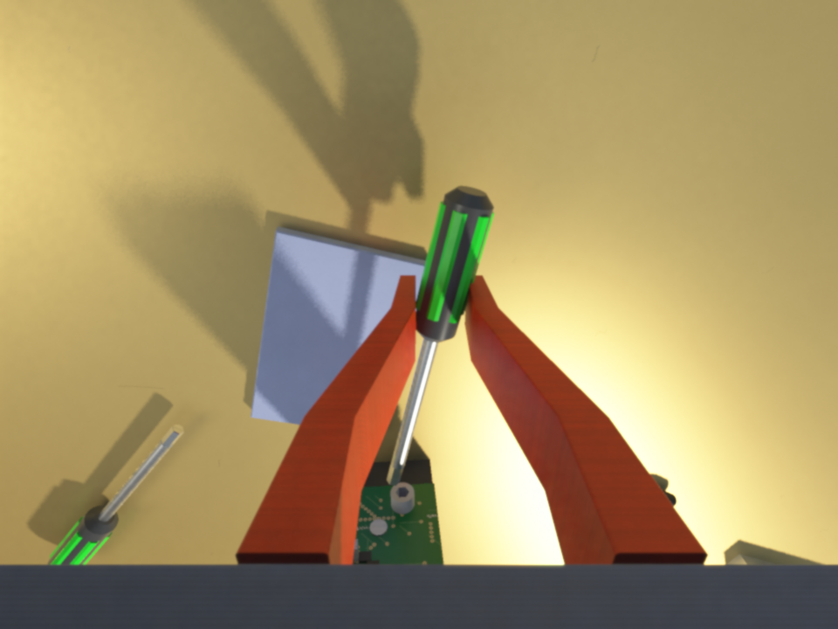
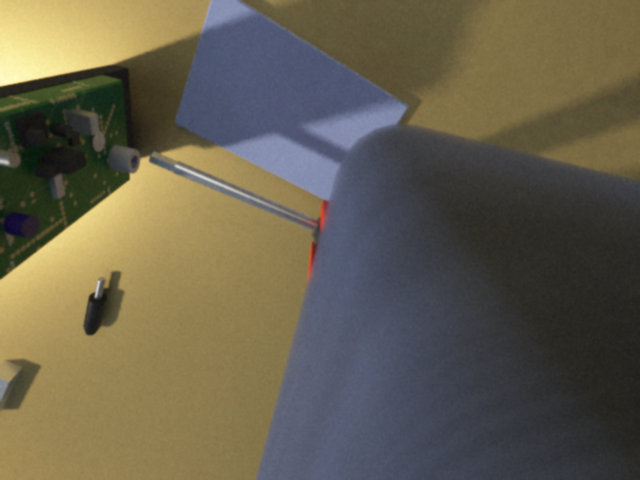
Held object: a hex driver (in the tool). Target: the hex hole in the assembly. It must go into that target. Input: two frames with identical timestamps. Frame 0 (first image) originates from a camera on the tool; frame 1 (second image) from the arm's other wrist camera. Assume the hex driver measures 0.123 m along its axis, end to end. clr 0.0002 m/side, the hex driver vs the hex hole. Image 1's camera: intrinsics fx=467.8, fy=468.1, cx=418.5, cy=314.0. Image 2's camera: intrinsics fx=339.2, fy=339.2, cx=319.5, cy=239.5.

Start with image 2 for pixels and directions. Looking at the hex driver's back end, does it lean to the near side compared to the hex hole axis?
No

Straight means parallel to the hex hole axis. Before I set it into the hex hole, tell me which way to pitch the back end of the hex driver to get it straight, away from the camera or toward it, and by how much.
Toward the camera by 5°

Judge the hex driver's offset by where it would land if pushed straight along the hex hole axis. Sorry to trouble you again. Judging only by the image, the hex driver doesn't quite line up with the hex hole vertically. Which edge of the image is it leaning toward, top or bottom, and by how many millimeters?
Top, 3.4 mm

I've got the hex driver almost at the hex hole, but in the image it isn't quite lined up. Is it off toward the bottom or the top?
top

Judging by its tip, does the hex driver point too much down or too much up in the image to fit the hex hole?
up

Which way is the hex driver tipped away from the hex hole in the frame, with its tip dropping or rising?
rising

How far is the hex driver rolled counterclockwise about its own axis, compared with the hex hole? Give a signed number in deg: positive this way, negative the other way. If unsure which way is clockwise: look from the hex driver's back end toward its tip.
-4

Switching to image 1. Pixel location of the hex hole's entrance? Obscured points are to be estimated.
(402, 492)

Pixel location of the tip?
(393, 481)

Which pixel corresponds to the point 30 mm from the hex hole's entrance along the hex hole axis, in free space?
(401, 440)

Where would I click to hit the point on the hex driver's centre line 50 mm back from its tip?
(418, 387)

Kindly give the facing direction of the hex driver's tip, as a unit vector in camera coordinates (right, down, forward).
[-0.21, 0.85, 0.48]

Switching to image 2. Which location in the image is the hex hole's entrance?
(134, 161)

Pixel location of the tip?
(151, 156)

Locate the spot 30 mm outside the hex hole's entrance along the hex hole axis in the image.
(208, 178)

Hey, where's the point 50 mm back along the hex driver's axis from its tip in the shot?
(268, 206)

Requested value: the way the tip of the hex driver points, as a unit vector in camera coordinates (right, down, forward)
[-0.90, -0.37, -0.21]

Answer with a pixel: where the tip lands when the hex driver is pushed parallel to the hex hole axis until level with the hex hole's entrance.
(133, 152)

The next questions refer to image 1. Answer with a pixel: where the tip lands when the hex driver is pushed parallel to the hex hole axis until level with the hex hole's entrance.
(393, 492)
